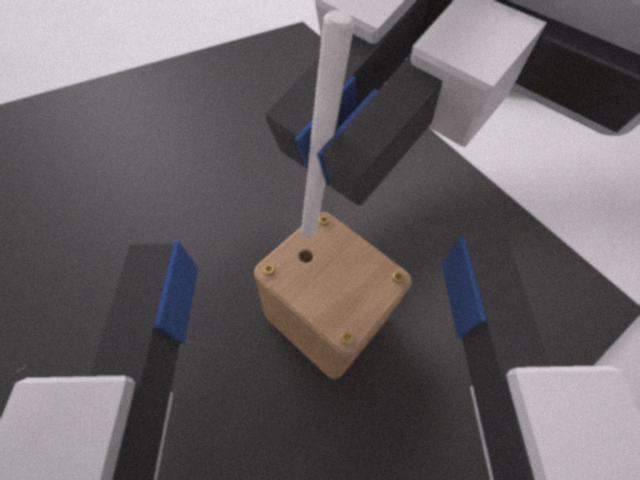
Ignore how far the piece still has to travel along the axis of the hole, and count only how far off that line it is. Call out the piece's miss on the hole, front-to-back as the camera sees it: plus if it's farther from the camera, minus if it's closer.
+1 mm
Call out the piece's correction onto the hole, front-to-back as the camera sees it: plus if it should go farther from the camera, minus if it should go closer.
-1 mm
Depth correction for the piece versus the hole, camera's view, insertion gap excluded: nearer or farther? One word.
nearer
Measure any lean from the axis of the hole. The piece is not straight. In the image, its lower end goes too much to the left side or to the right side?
left
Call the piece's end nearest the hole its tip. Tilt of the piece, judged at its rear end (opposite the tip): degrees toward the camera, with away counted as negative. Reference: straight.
2°
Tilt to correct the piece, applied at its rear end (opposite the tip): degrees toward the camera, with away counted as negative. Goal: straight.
-2°
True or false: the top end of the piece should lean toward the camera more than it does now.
False
